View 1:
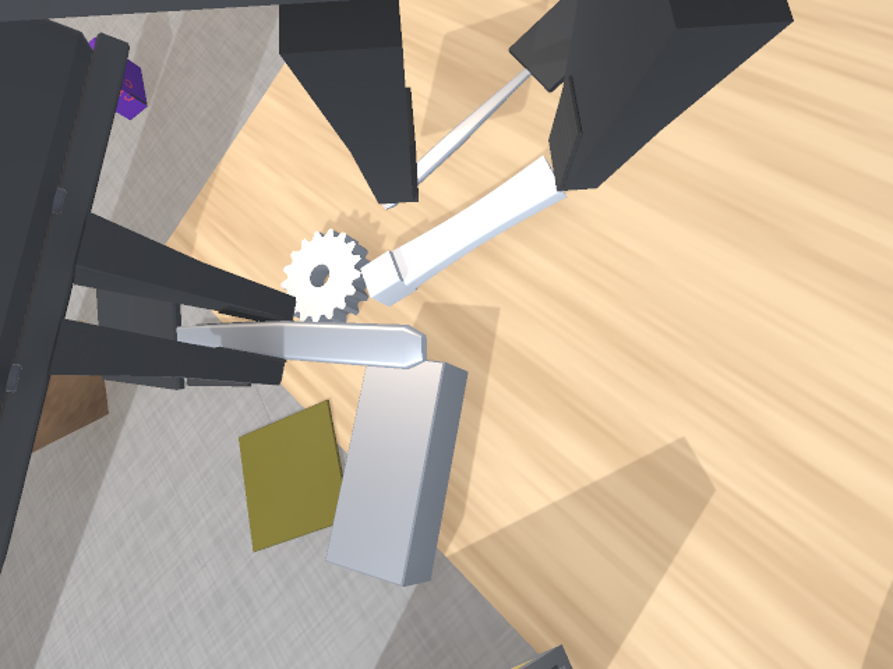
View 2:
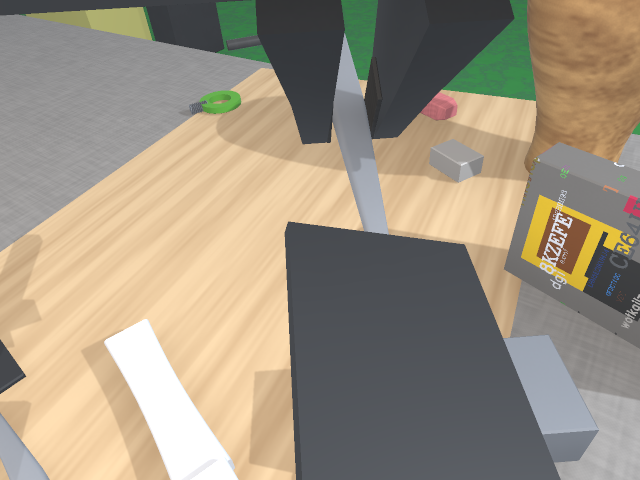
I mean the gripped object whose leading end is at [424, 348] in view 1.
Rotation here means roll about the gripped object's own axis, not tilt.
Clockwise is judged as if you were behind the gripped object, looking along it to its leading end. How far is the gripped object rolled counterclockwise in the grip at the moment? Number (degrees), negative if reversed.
-17

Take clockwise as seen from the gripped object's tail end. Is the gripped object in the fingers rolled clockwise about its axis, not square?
yes

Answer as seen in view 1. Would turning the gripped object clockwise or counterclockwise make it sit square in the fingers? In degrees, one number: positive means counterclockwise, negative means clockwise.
-17
